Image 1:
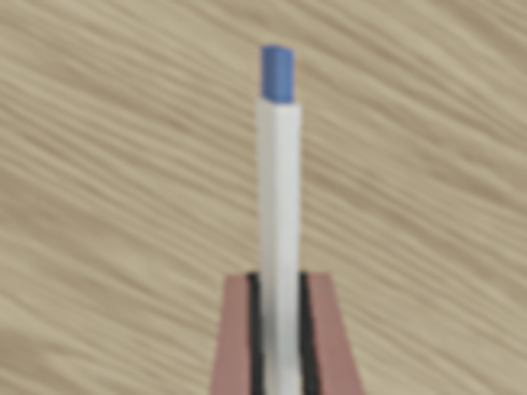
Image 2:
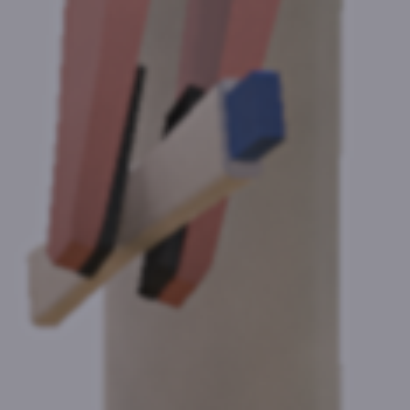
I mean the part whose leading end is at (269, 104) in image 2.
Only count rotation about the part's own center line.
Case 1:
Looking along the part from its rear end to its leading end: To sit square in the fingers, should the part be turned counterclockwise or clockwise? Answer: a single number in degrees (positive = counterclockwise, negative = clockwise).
18
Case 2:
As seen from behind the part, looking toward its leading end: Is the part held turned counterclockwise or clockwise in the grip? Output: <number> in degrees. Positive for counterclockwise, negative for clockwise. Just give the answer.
-18
